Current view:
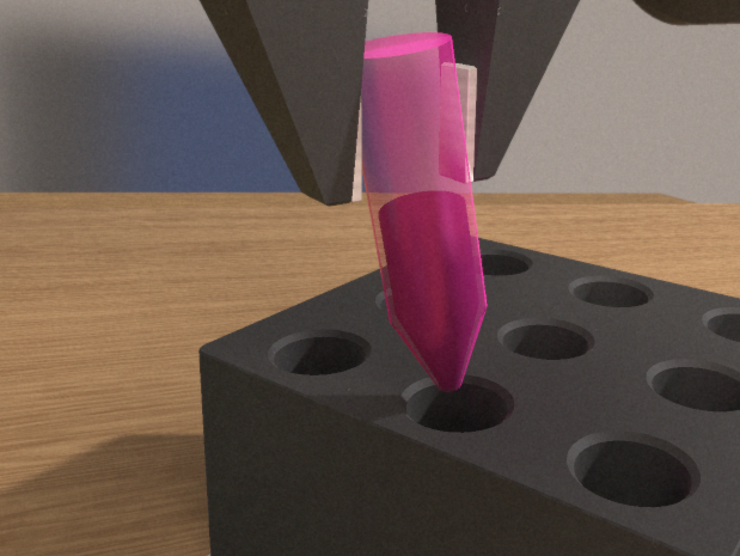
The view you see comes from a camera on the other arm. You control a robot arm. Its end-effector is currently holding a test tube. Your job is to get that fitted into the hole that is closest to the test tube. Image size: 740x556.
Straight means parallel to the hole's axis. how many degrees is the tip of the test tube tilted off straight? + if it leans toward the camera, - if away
-6°

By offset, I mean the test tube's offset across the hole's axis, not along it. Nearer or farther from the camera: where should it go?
nearer

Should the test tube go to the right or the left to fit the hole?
It should go to the right.

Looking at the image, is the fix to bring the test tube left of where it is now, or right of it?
The fix is to bring it right.

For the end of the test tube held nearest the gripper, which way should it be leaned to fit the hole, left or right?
right

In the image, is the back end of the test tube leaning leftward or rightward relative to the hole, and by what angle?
Leftward, 9°

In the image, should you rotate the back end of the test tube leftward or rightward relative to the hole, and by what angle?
Rightward, 9°
